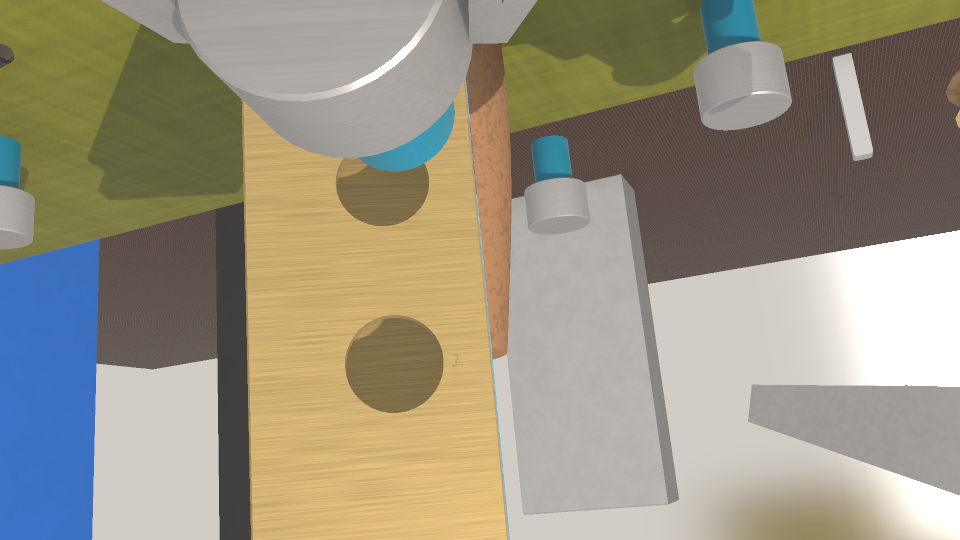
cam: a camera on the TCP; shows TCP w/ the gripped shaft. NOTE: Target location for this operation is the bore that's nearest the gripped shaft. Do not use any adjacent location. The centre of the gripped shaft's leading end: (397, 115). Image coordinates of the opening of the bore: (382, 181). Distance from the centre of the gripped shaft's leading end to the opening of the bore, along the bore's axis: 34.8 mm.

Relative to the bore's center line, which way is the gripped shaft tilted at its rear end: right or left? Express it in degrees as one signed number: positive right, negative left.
-12

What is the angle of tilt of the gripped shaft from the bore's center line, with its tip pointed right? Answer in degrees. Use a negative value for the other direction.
12

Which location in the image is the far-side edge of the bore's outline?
(380, 138)

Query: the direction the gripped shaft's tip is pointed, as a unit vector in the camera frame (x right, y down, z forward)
[0.12, 0.19, 0.97]

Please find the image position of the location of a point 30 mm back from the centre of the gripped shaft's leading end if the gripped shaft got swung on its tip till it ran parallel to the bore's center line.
(394, 1)

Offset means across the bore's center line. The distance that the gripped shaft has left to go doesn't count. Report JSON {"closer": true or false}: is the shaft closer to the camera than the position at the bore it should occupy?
{"closer": true}

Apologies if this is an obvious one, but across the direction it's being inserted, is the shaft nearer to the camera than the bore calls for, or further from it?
nearer

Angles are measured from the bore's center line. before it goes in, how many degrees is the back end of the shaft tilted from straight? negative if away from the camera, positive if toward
+3°

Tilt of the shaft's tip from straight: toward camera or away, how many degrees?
Away, 3°

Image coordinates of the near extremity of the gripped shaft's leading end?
(400, 171)

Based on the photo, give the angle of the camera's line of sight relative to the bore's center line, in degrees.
21 degrees

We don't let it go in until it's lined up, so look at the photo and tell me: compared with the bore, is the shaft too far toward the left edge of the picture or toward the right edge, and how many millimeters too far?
Toward the right edge, 3 mm

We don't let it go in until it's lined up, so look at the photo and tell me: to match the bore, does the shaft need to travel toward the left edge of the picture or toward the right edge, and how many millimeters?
Toward the left edge, 3 mm

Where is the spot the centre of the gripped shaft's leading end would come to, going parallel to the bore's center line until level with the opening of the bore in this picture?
(399, 194)

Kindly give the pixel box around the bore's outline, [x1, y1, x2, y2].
[335, 138, 429, 226]
